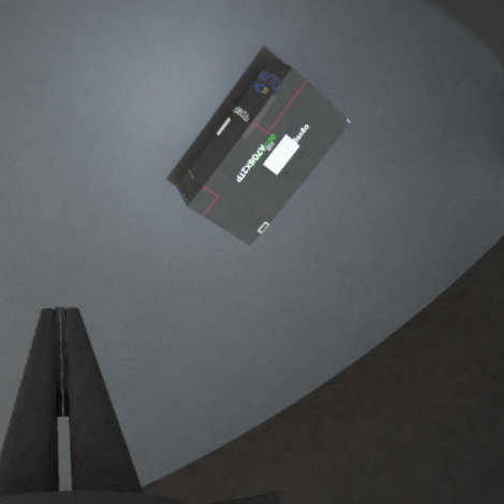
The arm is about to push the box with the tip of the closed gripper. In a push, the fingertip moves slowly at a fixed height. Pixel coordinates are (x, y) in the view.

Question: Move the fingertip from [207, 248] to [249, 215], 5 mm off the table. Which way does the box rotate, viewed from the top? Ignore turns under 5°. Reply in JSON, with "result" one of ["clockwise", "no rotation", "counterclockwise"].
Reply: {"result": "counterclockwise"}
